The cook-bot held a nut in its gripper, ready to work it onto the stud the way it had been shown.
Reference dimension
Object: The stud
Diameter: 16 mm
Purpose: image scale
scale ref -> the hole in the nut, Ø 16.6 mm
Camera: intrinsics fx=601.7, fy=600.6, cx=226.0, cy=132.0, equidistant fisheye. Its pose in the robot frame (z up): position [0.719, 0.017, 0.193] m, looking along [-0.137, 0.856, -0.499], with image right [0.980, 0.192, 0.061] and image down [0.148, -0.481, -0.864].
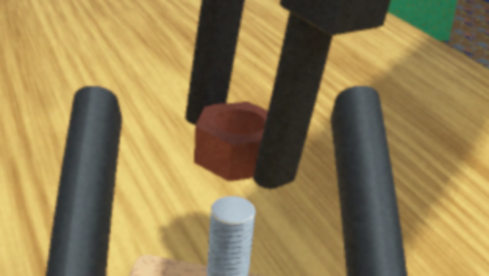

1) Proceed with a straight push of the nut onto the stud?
Yes. It's lined up and straight, so slide it straight on.
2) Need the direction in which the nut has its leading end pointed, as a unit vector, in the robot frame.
[0.00, 0.00, -1.00]
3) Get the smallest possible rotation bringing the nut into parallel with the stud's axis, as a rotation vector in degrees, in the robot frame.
[0, 0, 0]
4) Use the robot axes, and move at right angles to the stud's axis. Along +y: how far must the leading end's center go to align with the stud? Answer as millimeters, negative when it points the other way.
0.1
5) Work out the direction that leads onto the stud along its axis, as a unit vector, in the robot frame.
[0.00, 0.00, -1.00]
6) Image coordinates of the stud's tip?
(233, 208)
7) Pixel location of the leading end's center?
(237, 157)
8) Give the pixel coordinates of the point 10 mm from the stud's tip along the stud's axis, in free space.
(235, 184)
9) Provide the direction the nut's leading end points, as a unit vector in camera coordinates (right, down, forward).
[-0.06, 0.87, 0.50]
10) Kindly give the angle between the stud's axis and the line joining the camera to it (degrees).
53
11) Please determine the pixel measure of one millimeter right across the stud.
2.9
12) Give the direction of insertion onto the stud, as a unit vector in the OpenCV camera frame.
[-0.06, 0.86, 0.50]
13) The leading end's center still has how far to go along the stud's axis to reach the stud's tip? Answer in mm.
20.9 mm
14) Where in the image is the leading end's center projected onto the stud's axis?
(237, 157)
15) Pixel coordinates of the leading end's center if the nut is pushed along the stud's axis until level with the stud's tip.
(232, 208)
